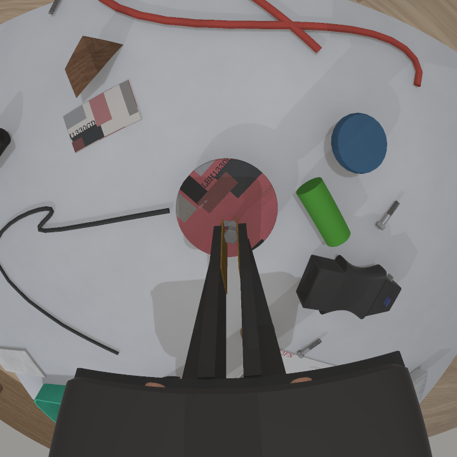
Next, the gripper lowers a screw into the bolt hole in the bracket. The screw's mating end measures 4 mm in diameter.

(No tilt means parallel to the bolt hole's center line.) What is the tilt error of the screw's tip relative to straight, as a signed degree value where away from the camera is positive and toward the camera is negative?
+2°

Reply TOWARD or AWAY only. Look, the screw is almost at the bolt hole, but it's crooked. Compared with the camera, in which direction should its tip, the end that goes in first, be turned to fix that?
TOWARD

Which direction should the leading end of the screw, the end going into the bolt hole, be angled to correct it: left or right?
left

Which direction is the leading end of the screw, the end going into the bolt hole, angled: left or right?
right

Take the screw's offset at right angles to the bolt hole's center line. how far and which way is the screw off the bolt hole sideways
3.5 mm right

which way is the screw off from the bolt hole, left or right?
right
